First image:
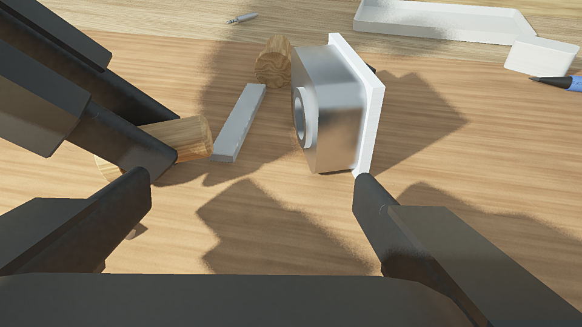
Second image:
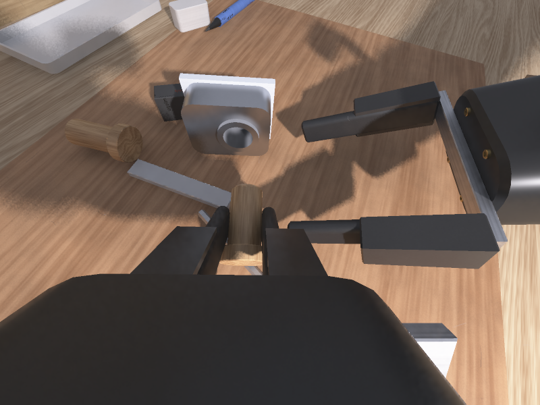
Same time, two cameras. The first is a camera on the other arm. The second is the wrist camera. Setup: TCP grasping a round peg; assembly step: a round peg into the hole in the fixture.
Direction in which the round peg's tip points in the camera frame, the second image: [0.01, -0.93, 0.37]
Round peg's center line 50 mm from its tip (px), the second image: (243, 259)

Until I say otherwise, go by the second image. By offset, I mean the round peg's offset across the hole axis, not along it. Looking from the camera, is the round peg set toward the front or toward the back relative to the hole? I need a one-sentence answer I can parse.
It is set toward the front.
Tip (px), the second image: (247, 189)
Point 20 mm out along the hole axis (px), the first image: (264, 122)
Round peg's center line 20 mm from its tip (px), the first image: (171, 142)
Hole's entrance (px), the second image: (238, 138)
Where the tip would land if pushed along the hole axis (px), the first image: (303, 124)
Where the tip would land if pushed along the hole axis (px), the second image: (250, 137)

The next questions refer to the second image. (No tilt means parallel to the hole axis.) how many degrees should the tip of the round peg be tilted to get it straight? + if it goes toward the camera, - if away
-5°

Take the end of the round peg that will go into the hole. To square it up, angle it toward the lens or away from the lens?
Away from the lens
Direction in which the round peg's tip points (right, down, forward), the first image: [0.98, -0.20, 0.08]
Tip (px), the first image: (209, 135)
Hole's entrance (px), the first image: (299, 118)
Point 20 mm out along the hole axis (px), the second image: (236, 157)

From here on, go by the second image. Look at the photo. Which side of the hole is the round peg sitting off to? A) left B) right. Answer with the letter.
B

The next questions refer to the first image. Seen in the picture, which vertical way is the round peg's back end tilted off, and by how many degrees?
Down, 4°

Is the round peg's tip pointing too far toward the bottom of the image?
No

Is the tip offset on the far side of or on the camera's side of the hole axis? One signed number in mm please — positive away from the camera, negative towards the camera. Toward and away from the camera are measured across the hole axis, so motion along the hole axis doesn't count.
-10

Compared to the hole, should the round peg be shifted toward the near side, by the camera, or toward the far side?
Toward the far side, 10 mm.

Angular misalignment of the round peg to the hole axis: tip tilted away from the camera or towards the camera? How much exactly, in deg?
Towards, 3°
